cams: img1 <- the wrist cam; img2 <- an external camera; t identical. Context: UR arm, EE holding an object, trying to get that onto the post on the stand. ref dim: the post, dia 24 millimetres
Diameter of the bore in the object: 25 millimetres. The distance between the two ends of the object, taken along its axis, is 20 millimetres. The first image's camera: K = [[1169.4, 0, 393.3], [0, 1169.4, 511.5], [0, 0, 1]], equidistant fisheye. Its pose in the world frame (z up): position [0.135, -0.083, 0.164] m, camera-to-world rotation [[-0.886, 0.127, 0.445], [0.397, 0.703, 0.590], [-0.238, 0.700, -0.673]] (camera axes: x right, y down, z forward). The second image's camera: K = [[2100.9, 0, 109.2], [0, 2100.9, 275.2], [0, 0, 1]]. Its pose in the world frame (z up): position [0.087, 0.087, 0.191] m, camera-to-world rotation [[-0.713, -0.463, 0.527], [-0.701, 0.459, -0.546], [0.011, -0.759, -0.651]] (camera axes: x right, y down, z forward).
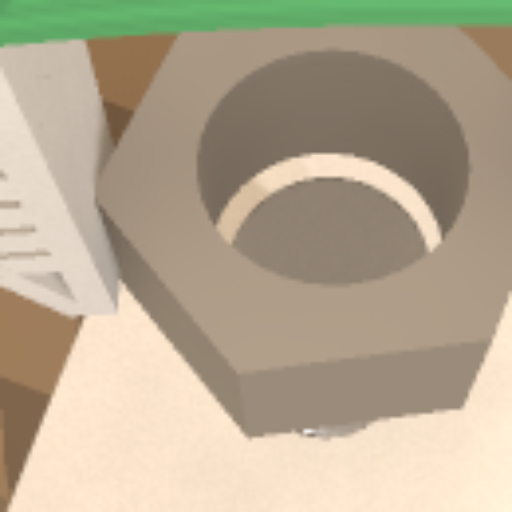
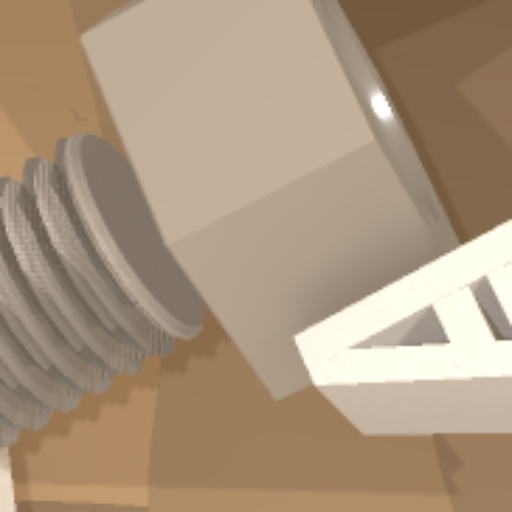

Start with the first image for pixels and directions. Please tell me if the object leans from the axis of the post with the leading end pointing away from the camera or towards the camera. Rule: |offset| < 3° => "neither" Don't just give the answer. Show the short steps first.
If it were straight, the object would be seen about 19° from end-on
It's seen about 25° from end-on
Its back end leans 25 - 19 = 6° away from the camera, so its leading end points towards the camera
Final answer: towards
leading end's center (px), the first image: (327, 254)
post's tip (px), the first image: (329, 269)
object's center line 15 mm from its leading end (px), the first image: (331, 188)
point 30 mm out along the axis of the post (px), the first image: (333, 159)
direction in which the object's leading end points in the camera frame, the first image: [-0.08, 0.21, 0.97]
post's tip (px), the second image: (143, 230)
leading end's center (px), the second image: (188, 199)
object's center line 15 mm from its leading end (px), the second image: (326, 128)
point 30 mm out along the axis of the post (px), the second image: (408, 71)
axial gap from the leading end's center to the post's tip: 5.5 mm
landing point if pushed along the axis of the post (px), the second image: (142, 227)
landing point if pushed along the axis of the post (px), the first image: (327, 270)
